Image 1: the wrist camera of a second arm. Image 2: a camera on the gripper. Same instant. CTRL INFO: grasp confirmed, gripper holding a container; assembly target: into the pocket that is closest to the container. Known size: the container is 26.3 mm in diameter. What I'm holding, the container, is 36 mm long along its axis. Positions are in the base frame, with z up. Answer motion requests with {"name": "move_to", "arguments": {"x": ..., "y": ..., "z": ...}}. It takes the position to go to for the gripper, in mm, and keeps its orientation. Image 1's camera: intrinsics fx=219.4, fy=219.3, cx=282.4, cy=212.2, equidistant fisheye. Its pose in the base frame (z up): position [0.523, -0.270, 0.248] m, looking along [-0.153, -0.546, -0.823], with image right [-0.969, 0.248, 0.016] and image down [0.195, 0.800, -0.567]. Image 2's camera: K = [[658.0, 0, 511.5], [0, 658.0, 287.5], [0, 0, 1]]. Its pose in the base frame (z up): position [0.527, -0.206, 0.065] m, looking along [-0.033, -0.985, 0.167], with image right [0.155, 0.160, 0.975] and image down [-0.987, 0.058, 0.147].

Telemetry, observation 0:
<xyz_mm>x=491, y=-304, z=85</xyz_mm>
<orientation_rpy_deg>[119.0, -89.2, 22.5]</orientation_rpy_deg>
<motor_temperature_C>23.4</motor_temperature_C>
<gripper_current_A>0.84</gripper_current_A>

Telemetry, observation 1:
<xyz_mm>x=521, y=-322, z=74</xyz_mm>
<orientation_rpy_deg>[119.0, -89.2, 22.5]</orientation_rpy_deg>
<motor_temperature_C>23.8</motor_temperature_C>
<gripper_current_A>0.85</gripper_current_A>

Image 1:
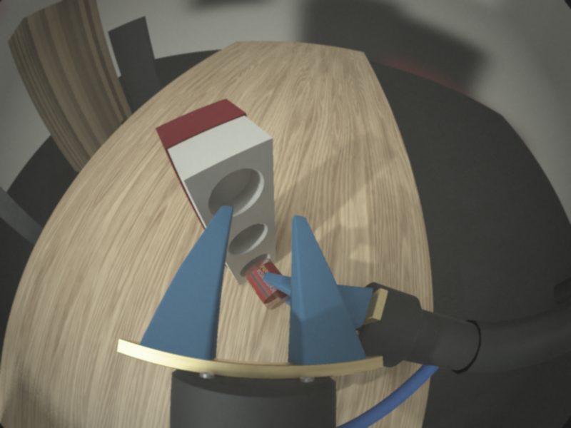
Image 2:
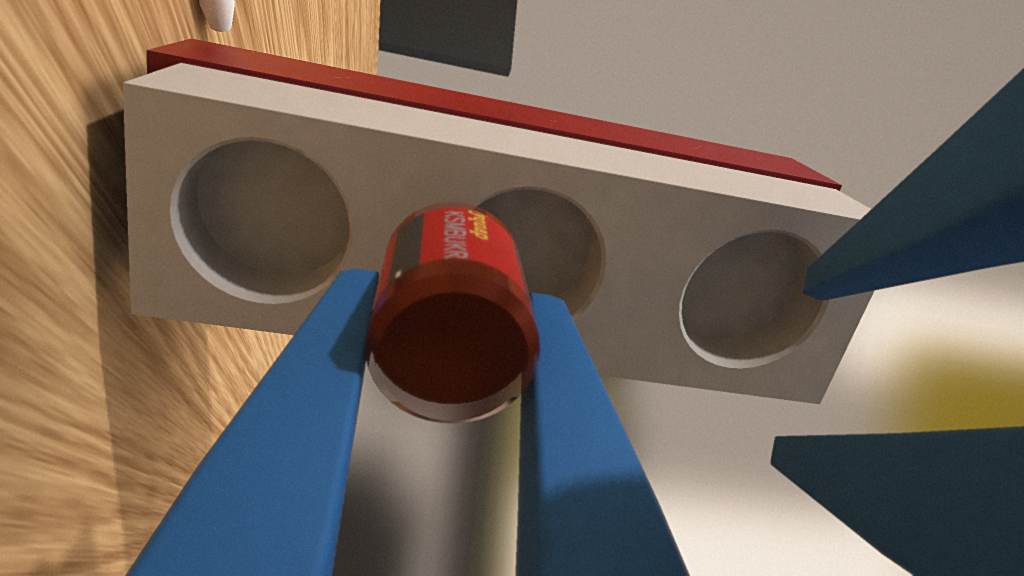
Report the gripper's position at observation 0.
x=491, y=-304, z=85
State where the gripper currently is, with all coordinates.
x=521, y=-322, z=74
